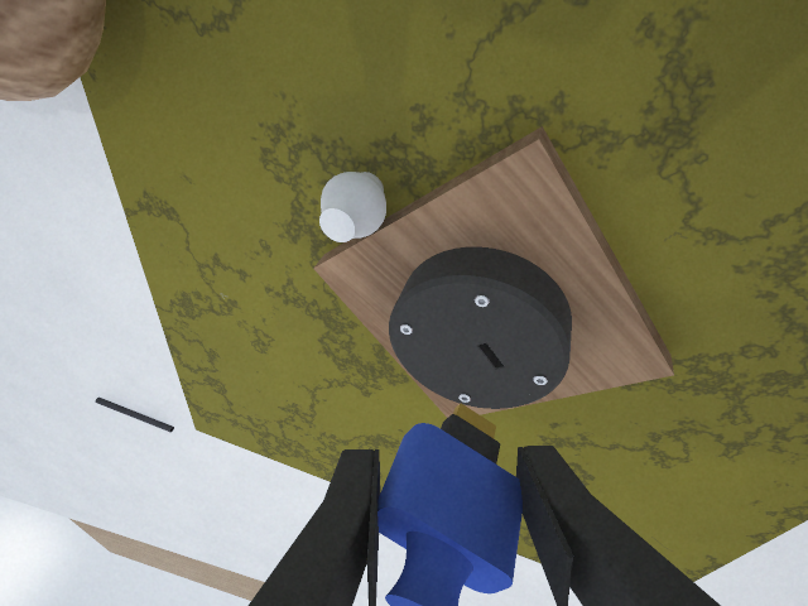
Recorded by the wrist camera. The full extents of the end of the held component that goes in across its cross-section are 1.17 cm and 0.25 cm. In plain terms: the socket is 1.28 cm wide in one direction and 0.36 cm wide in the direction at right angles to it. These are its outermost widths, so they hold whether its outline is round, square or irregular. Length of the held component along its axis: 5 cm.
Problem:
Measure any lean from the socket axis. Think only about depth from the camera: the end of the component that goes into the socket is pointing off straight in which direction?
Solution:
Away from the camera

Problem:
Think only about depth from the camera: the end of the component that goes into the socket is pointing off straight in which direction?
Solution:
Away from the camera

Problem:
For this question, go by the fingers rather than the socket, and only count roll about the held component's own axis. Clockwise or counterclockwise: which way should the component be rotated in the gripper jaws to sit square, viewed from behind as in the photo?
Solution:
Counterclockwise

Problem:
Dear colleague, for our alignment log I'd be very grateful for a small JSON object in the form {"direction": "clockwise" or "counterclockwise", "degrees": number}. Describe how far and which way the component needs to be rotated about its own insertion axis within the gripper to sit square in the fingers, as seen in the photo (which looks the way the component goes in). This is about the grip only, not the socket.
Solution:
{"direction": "counterclockwise", "degrees": 28}

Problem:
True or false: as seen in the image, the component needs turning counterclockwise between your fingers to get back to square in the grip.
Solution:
True

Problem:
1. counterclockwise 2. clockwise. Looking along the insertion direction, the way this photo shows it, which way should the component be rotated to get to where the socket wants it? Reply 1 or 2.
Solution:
2

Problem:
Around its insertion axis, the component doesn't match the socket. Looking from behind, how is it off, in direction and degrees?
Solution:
Counter-clockwise by 25°

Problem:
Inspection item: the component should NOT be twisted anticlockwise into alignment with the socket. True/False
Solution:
True

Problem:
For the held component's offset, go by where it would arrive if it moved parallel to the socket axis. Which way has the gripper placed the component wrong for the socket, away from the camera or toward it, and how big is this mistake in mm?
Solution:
Toward the camera, 23.1 mm.

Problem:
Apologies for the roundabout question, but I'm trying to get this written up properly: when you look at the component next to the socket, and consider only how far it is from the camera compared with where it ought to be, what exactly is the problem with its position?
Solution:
It's too close to the camera

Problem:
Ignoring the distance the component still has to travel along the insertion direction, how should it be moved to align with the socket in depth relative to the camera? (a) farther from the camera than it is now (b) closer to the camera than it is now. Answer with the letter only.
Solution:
a
